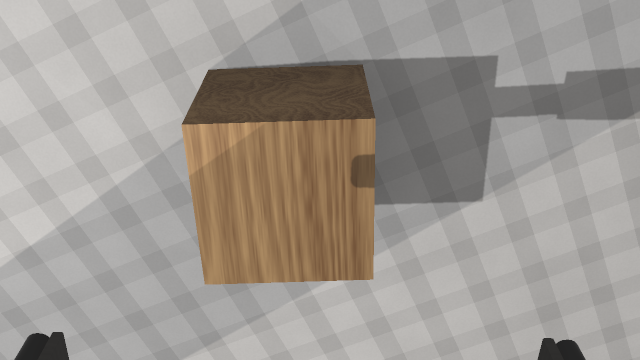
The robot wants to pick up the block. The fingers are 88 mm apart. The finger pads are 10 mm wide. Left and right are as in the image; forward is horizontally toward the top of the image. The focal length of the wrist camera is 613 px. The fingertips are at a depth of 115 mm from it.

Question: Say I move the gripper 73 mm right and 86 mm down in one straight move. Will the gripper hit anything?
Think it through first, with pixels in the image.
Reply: Path of the gripper's tip: (304, 353) to (540, 153)
Height above the table: 115 mm to 29 mm
After 88 mm, a finger hits the block at (349, 194).
Answer: Yes.

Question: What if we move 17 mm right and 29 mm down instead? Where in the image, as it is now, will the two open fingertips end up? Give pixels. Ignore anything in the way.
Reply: (187, 260) and (570, 265)

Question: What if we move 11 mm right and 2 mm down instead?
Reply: (128, 343) and (590, 349)

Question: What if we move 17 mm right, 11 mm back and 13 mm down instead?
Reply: (178, 345) and (584, 350)

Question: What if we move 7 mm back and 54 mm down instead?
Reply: (144, 228) and (468, 233)
